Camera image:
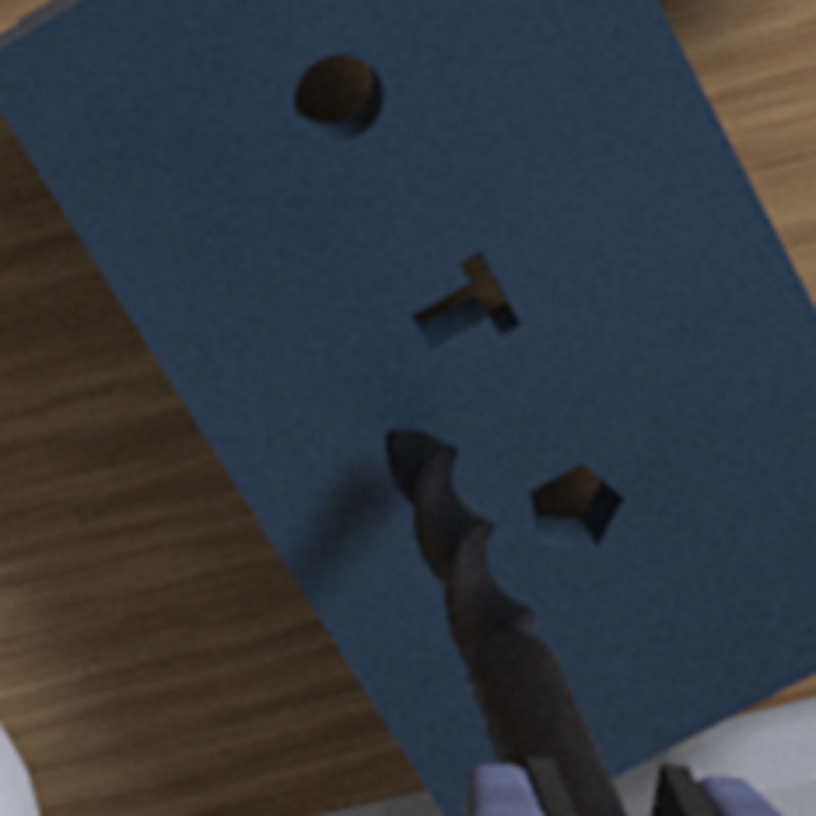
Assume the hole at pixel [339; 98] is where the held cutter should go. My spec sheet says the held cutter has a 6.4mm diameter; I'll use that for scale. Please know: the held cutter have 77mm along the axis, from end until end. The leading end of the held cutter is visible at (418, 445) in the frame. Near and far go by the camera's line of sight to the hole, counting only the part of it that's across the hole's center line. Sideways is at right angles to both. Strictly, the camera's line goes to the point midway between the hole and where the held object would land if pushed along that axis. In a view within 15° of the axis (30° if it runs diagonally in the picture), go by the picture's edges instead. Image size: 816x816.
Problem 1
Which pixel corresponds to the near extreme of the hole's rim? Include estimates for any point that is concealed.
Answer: (319, 59)

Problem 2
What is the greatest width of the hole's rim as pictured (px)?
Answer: 91 px

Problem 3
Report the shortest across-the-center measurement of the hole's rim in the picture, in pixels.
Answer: 86 px

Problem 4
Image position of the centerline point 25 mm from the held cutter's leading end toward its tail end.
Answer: (467, 563)

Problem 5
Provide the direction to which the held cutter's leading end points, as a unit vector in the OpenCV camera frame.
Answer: [0.00, -0.30, 0.95]

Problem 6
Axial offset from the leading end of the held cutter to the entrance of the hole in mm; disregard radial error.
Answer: 3.3 mm

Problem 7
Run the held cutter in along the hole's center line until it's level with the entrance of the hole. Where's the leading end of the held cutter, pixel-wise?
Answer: (412, 432)

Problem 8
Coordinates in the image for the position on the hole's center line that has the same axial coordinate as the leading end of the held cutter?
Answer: (344, 107)

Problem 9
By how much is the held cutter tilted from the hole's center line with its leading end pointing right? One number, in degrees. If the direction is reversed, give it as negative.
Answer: 0.7

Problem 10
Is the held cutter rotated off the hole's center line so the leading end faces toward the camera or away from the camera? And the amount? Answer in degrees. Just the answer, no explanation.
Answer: Away, 1.5°

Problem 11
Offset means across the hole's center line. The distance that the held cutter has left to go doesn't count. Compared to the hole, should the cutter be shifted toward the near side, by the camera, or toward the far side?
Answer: Toward the near side, 31.7 mm.
